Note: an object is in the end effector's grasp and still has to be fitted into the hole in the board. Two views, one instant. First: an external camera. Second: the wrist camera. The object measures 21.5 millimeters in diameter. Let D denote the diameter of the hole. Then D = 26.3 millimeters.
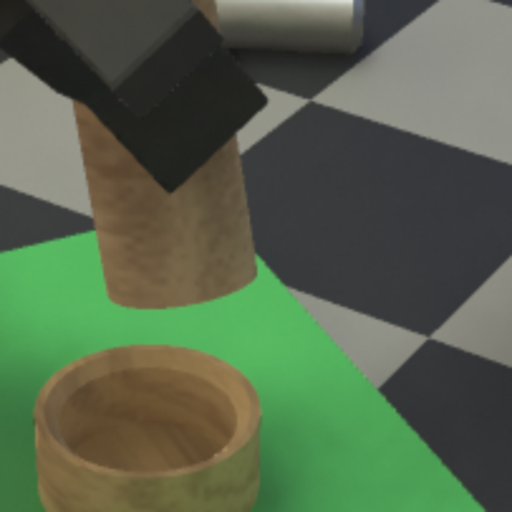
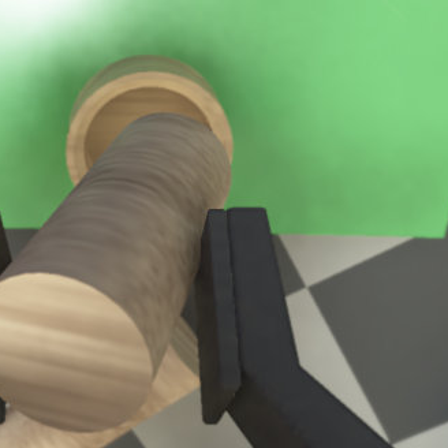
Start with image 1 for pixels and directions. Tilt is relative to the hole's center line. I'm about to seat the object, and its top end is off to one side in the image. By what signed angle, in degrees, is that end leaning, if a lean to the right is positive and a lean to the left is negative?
-8°
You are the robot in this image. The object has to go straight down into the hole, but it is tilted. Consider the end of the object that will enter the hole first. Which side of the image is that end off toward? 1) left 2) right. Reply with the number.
2
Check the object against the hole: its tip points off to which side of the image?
Right
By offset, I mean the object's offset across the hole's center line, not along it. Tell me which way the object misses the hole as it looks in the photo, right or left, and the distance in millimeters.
Right, 5.2 millimeters
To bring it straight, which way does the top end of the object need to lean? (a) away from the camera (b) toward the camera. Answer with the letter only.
b
